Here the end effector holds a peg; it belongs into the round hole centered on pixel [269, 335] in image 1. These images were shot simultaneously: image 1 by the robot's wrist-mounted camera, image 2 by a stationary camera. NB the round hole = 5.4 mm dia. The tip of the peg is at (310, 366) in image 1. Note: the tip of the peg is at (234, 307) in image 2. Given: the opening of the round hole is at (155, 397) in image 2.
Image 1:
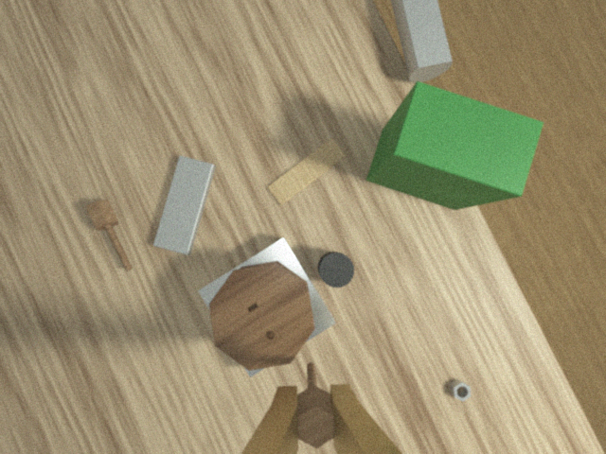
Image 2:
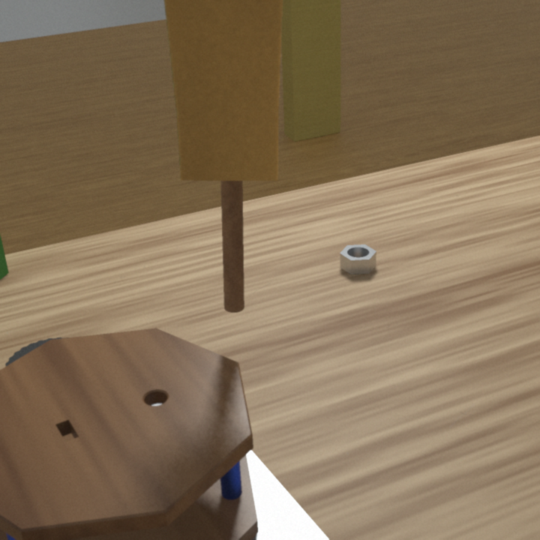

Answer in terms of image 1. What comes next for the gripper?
Tilt the peg's rear end 2 degrees towards the camera, pivoting on its leading end. Move the peg 28.4 mm left and 14.0 mm towards the camera. Then slide it straight in.
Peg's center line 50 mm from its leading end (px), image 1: (314, 415)
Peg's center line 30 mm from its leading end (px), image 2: (232, 198)
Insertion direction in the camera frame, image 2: [0.04, 0.87, 0.49]
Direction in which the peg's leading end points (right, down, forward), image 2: [0.00, 0.88, 0.48]
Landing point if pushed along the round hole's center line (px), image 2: (235, 332)
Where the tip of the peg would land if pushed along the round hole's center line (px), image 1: (310, 361)
